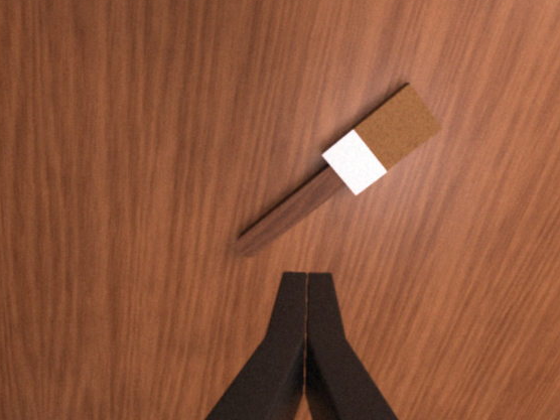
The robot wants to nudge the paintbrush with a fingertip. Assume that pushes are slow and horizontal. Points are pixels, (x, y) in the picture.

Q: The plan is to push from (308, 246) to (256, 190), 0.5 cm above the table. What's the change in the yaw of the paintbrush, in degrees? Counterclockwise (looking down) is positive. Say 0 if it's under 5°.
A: -28
